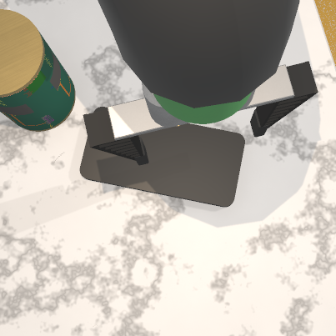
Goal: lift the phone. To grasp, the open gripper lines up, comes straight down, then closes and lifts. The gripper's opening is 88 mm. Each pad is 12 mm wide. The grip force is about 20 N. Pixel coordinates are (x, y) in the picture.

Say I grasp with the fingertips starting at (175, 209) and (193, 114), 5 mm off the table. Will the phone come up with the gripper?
Yes
